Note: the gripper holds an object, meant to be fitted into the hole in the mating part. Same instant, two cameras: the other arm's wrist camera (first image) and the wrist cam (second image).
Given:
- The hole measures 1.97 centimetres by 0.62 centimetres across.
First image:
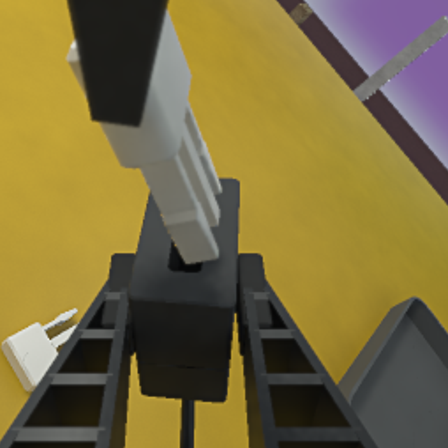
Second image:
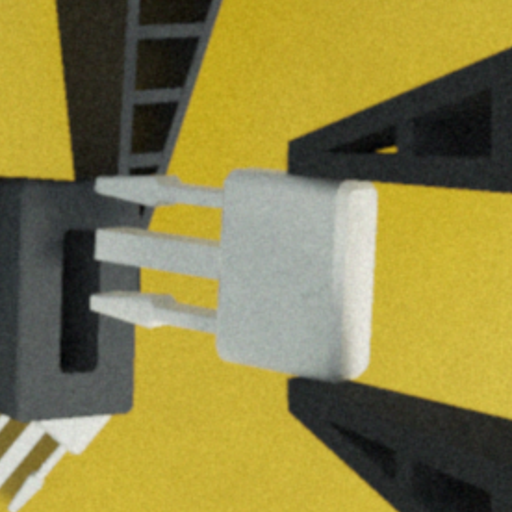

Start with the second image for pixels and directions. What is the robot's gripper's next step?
Tilt the object's back end 19° toward the viewer, pivoting on its tip. Shift the object 8.2 mm toward the bottom of the picture and 4.8 mm away from the viewer. Then guide it straight in.

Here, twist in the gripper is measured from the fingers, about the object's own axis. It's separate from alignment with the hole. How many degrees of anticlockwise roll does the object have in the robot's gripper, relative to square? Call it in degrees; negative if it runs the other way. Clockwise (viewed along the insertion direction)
1
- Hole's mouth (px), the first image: [189, 230]
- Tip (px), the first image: [204, 222]
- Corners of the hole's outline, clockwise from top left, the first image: [179, 194], [209, 196], [201, 273], [166, 270]
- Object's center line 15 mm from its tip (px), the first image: [173, 149]
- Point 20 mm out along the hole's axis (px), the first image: [189, 148]
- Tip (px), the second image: [106, 242]
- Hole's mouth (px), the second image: [80, 301]
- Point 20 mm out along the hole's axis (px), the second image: [160, 318]
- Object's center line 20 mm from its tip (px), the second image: [234, 262]
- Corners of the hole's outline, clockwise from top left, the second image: [62, 229], [101, 229], [97, 371], [58, 374]
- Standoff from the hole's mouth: 12.1 mm
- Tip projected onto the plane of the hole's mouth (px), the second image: [60, 235]
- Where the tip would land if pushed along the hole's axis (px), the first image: [203, 269]

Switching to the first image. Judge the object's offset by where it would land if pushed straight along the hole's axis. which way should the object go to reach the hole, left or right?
left

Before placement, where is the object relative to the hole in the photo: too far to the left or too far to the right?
It's too far to the right.
